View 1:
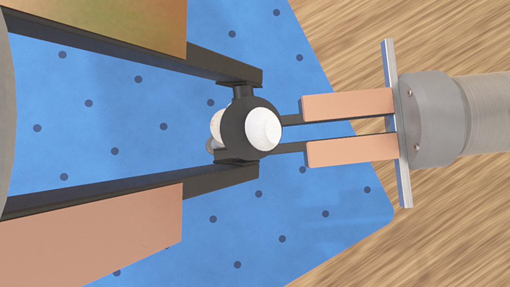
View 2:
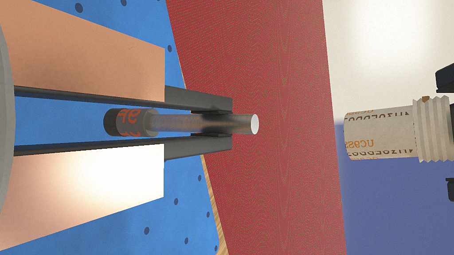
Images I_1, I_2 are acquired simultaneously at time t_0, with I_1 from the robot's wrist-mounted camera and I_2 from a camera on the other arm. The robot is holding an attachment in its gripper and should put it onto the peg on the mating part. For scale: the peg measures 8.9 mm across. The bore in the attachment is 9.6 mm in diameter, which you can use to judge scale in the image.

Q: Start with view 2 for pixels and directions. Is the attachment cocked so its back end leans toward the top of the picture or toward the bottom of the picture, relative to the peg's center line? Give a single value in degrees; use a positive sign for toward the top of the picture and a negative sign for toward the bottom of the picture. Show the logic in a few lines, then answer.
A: Leading end at x=349, y=136
30 mm back along its center line: x=439, y=128
If it were straight, that would be at x=439, y=138
The difference has a component of 9.8 px toward the top of the picture
At about 2.89 px/mm, that's 9.8 / 2.89 = 3.4 mm
Its back end leans asin(3.4 / 30) = 7° that way, so its leading end points toward the bottom of the picture
Answer: 7
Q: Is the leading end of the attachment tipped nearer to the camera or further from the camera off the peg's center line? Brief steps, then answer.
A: If it were straight, the attachment would be seen about 81° from end-on
It's seen about 76° from end-on
Its back end leans 81 - 76 = 5° nearer to the camera, so its leading end points further from the camera
Answer: further
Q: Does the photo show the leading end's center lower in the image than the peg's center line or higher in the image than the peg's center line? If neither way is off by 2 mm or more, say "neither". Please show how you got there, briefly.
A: Leading end at x=349, y=136, peg at x=255, y=124
Gap along the axis ≈ 40.2 mm
Pushed straight on, it lands at x=254, y=133
Its miss has a component of 9.5 px toward the bottom of the picture
Scale that way ≈ 2.27 px/mm
Offset = 9.5 / 2.27 = 4.2 mm
Answer: lower
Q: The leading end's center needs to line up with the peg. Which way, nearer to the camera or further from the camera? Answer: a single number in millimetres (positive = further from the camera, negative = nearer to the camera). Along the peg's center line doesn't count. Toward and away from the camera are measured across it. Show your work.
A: Leading end at x=349, y=136, peg at x=255, y=124
Gap along the axis ≈ 40.2 mm
Pushed straight on, it lands at x=254, y=133
Its miss has a component of 0.6 px nearer to the camera
Scale that way ≈ 0.9 px/mm
Offset = 0.6 / 0.9 = 0.7 mm
Answer: 0.7
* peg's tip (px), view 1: x=222, y=139
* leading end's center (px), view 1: x=228, y=126
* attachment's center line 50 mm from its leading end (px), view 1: x=250, y=128
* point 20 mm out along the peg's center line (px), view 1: x=224, y=137
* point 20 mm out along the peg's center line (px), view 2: x=299, y=124
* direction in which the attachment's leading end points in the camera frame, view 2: [-0.84, 0.10, 0.53]
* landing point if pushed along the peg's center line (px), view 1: x=222, y=132
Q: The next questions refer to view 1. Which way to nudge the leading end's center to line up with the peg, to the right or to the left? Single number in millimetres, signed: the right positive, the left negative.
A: -0.3
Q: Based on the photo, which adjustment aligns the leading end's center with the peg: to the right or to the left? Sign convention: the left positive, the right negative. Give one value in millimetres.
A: 0.3
